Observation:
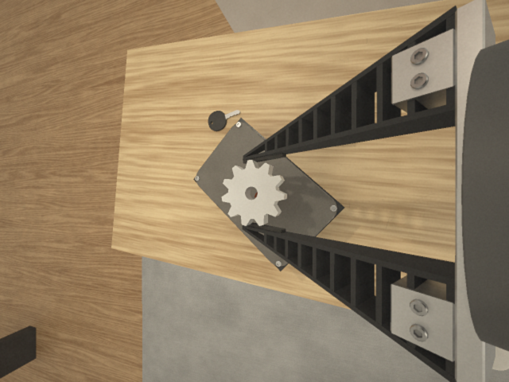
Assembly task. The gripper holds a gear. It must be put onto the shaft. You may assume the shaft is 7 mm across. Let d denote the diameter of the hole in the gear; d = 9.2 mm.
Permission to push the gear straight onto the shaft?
Not yet. Move the gear 2.5 mm down in the image and 1.6 mm toward the camera. Then slide it straight on.
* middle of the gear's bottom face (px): (256, 193)
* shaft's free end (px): (258, 196)
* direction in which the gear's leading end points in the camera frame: [0.33, 0.01, 0.94]
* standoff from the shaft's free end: 0.8 mm
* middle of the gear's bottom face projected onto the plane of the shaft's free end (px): (256, 193)
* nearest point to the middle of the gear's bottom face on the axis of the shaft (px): (258, 196)
